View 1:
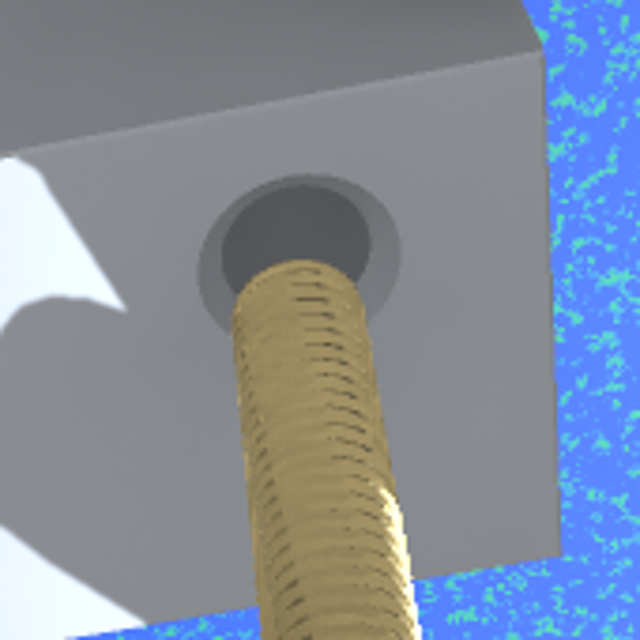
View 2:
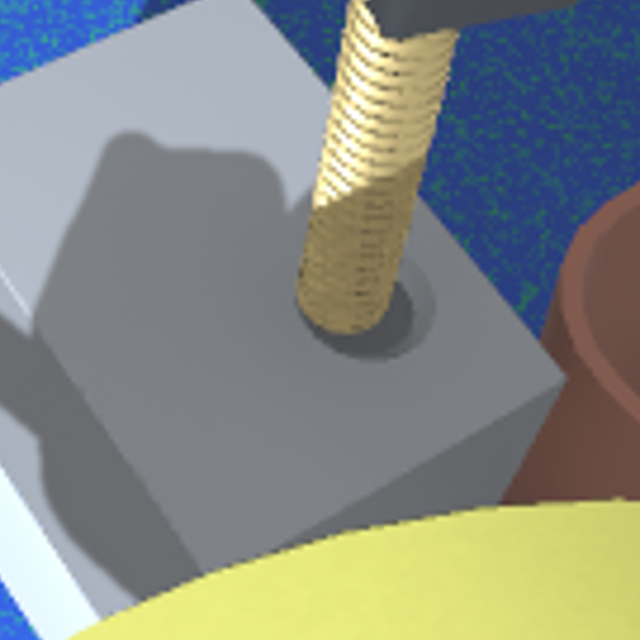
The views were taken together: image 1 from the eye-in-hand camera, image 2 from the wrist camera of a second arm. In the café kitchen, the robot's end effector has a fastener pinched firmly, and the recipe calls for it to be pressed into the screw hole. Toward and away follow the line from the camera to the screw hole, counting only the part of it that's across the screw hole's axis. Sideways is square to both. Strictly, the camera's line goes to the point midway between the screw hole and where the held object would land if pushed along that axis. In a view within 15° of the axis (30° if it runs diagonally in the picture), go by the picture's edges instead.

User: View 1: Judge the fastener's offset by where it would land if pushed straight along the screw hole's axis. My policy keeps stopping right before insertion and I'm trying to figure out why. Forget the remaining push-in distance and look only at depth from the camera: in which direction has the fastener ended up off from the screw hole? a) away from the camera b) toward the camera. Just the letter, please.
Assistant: a
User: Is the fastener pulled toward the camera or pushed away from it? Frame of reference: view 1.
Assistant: pushed
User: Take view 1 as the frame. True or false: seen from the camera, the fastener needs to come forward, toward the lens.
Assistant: True
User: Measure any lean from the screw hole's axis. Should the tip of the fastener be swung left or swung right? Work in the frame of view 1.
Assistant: It should be swung left.
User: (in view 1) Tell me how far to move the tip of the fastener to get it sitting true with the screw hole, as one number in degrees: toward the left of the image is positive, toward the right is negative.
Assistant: 3.4°
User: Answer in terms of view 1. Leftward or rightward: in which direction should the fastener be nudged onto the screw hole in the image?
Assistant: Rightward
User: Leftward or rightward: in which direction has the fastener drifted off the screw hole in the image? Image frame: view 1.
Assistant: Leftward
